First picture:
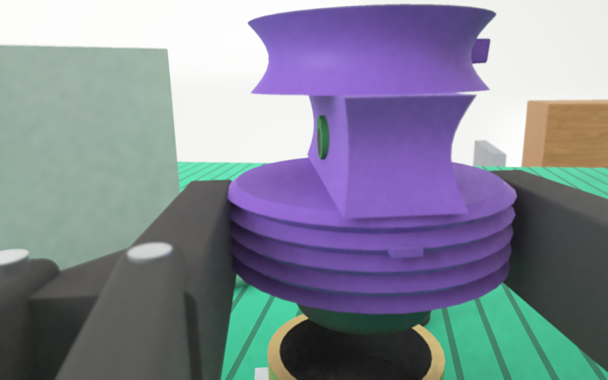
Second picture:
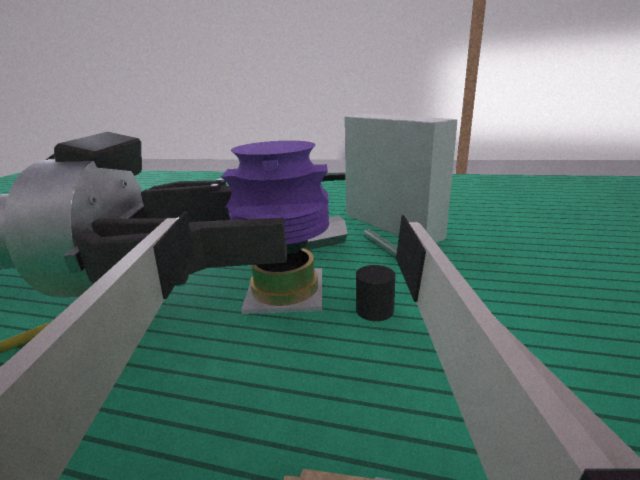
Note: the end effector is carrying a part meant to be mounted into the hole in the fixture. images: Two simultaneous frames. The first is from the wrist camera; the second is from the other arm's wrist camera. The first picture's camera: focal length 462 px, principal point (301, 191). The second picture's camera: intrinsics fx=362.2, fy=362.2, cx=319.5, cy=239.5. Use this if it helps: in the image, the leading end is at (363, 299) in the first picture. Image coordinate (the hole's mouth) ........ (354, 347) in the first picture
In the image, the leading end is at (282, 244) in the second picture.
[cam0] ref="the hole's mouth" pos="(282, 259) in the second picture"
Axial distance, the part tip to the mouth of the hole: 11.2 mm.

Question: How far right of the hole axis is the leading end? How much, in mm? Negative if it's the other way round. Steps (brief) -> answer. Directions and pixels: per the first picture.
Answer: Leading end at (363, 299), hole at (354, 347)
Gap along the axis ≈ 11.2 mm
Pushed straight in, it lands at (362, 343)
Its miss has a component of 8.1 px right
Scale that way ≈ 4.43 px/mm
Offset = 8.1 / 4.43 = 1.8 mm
=> 1.8
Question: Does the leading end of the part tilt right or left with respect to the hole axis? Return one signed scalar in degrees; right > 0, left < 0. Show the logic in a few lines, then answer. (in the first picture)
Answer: Leading end at (363, 299)
50 mm back along its center line: (366, 67)
If it were straight, that would be at (366, 67)
The difference has a component of 0.0 px right
At about 5.12 px/mm, that's 0.0 / 5.12 = 0.0 mm
Its tail end leans asin(0.0 / 50) = 0° that way
=> 0
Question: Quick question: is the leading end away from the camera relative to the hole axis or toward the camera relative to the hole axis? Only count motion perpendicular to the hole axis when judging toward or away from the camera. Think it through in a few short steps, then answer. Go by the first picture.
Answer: The first picture: leading end at (363, 299), hole at (354, 347)
The second picture: leading end at (282, 244), hole at (282, 259)
Let g be the gap along the axis, d the offset away from the first picture's camera, and s the offset to the right in the first picture
s ≈ 1.8 mm
In the first picture it looks 10.4 mm out along the axis: 0.84 g + 0.54 d - 0.01 s = 10.4
In the second picture it looks 1.1 mm across the axis (right is positive): 0.95 d - 0.32 s = 1.1
Solving: g = 11.3 mm, d = 1.8 mm
=> away
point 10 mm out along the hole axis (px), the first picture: (354, 307)
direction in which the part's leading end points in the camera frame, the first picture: [0.02, 0.97, 0.24]
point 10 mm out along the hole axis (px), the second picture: (281, 244)
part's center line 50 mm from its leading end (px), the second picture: (275, 162)
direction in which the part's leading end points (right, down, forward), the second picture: [0.05, 0.92, 0.40]
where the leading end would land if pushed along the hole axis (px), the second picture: (284, 260)
